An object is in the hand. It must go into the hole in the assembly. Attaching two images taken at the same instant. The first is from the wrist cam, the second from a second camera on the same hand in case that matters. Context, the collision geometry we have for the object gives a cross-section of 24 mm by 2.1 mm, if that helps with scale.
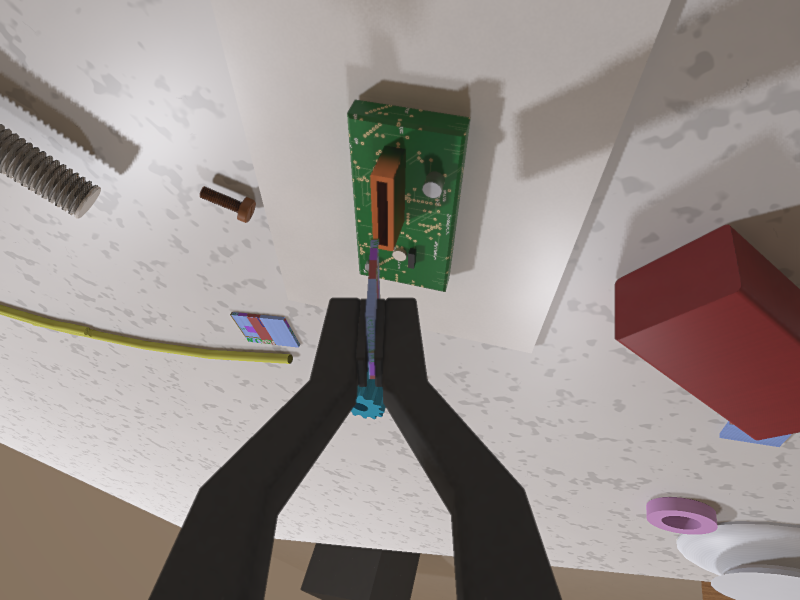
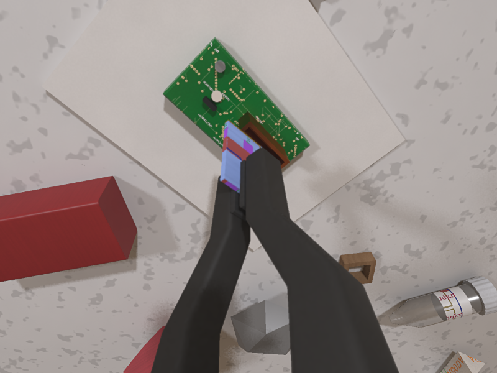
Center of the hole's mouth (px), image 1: [382, 215]
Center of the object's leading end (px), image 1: [375, 270]
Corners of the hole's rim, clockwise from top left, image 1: [376, 180], [387, 182], [388, 246], [378, 244]
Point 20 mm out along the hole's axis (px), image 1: [362, 264]
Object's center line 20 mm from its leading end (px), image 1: [373, 317]
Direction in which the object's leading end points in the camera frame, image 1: [0.00, -0.68, 0.73]
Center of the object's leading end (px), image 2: [247, 137]
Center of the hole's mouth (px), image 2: [265, 147]
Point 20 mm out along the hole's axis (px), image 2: [271, 167]
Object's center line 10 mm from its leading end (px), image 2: [247, 154]
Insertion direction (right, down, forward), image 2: [-0.08, -0.52, 0.85]
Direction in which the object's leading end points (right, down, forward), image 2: [0.00, -0.75, 0.67]
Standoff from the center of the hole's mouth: 10.1 mm
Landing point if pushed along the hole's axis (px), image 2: [245, 128]
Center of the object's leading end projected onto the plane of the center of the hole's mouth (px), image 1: [385, 247]
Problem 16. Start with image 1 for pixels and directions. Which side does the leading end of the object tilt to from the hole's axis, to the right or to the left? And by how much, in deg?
11 degrees left
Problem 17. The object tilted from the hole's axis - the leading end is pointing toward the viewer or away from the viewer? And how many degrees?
13 degrees away
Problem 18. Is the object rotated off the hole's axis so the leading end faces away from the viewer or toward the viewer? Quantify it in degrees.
13 degrees away
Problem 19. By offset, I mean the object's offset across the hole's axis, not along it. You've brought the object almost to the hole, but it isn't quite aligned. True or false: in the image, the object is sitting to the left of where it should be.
False
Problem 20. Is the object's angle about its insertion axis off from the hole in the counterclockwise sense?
Yes.
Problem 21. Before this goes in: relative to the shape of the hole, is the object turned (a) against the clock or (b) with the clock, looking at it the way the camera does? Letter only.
a
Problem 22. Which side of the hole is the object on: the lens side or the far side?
the far side
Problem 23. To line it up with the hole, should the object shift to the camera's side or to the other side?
the camera's side
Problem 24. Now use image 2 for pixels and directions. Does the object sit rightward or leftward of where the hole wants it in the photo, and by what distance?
Leftward, 6.7 mm
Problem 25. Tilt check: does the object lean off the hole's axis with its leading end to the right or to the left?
Right
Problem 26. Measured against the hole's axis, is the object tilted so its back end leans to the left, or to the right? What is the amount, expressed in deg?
8 degrees left
